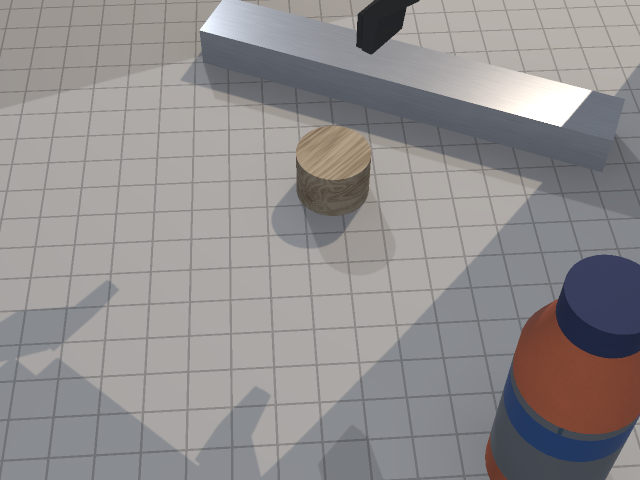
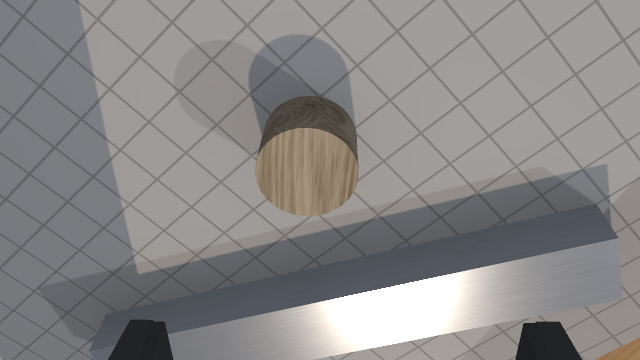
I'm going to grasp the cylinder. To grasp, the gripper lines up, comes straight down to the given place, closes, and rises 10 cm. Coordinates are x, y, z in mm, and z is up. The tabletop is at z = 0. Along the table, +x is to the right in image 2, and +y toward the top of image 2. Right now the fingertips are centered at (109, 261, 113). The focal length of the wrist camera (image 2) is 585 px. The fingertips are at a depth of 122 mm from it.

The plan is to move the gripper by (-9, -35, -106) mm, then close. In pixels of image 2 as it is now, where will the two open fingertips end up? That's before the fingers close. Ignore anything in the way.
(226, 203) and (406, 203)

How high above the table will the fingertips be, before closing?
6 mm

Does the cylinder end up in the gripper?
No

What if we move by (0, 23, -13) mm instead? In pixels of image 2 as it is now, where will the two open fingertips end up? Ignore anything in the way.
(173, 229) and (519, 228)

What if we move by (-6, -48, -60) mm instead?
(216, 313) and (425, 313)

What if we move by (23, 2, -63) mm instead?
(299, 184) and (540, 183)
